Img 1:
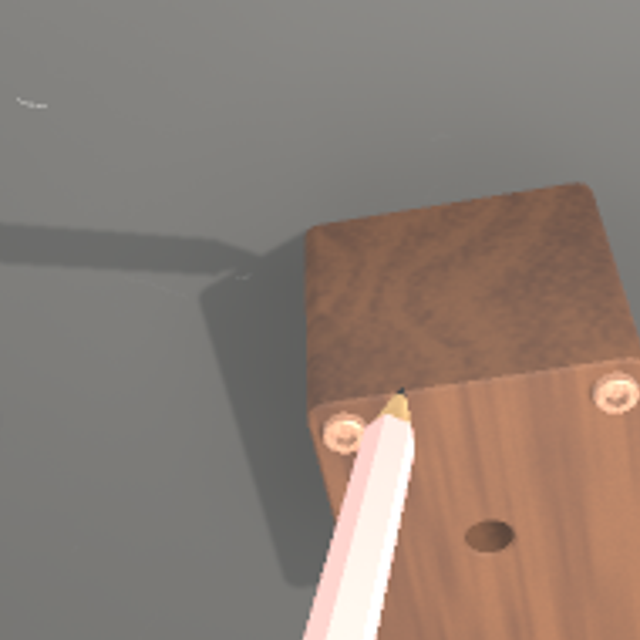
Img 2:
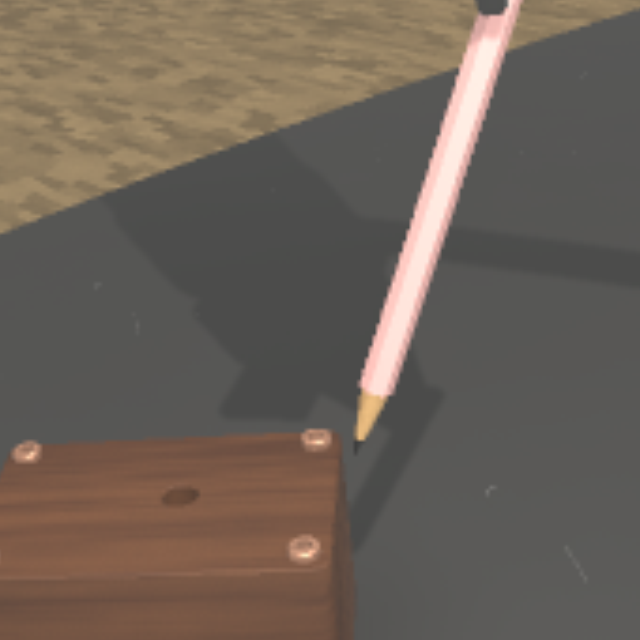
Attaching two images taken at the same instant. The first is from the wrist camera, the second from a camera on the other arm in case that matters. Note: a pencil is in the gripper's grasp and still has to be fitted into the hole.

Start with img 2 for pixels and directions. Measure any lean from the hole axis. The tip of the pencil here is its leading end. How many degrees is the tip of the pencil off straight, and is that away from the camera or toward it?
3°, toward the camera
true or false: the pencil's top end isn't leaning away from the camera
false
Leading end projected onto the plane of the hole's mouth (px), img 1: (400, 375)
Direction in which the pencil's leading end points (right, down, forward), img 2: [-0.27, 0.86, 0.44]
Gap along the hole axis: 3 mm
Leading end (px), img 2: (354, 453)
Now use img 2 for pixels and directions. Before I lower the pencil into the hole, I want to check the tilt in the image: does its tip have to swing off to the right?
Yes
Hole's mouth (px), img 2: (179, 495)
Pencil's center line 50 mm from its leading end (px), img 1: (357, 567)
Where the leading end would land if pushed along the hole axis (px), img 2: (355, 465)
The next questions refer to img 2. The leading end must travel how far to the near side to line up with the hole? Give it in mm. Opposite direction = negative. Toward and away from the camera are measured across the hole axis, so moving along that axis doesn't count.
2
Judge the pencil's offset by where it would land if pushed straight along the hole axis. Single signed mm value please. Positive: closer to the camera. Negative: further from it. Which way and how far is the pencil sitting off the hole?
-2
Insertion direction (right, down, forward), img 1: [0.00, -0.53, 0.85]
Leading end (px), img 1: (402, 389)
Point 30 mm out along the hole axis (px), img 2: (158, 376)
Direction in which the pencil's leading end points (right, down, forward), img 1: [0.18, -0.22, 0.96]
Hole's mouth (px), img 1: (489, 539)
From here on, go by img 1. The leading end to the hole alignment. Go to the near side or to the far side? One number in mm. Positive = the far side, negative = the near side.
38
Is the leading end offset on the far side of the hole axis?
No
